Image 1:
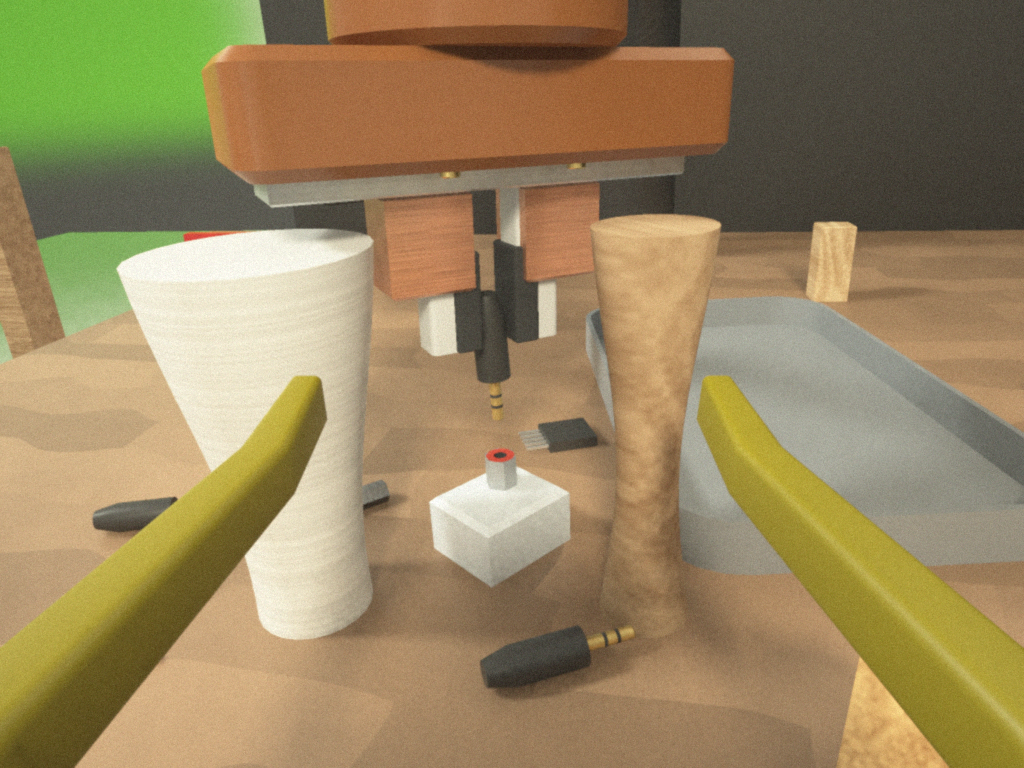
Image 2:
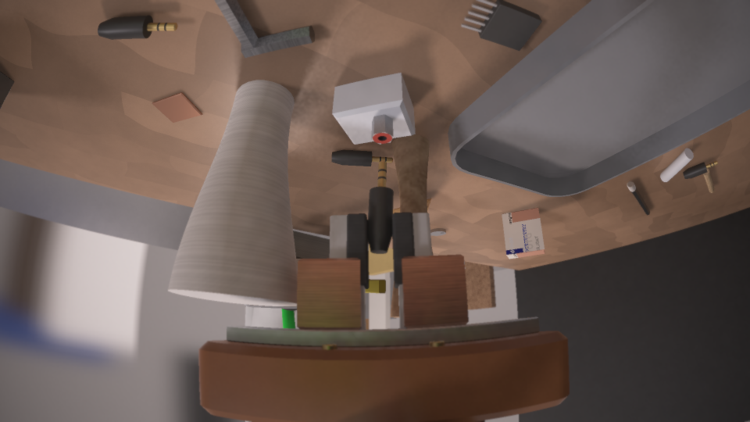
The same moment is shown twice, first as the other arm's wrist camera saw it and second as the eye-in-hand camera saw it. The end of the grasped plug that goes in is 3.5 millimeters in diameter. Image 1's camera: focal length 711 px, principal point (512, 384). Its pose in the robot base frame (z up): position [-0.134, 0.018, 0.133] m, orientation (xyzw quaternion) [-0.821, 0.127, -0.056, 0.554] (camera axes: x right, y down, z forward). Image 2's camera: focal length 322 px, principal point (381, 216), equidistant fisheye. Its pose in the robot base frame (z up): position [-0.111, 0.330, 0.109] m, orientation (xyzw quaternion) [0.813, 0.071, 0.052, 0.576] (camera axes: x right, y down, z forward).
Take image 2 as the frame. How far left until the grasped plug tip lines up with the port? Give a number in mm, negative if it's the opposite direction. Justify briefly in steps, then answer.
Tip at (382, 162), port at (382, 138)
Gap along the axis ≈ 12.4 mm
Pushed straight in, it lands at (382, 138)
Its miss has a component of 0.4 px right
Scale that way ≈ 2.22 px/mm
Offset = 0.4 / 2.22 = 0.2 mm
Answer: 0.2

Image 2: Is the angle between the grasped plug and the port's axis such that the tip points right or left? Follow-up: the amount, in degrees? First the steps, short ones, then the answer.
Tip at (382, 162)
30 mm back along its center line: (379, 228)
If it were straight, that would be at (383, 228)
The difference has a component of 3.2 px left
At about 2.52 px/mm, that's 3.2 / 2.52 = 1.3 mm
Its back end leans asin(1.3 / 30) = 2° that way, so its tip points right
Answer: 2° right
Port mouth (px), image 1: (500, 455)
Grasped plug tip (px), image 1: (498, 418)
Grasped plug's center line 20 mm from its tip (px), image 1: (492, 357)
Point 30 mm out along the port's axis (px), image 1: (494, 365)
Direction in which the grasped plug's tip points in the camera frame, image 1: [0.09, 0.92, 0.39]
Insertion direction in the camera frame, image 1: [0.05, 0.92, 0.38]
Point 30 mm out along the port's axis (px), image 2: (382, 199)
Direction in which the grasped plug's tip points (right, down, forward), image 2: [0.04, -0.94, 0.34]
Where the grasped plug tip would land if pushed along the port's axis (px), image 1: (500, 455)
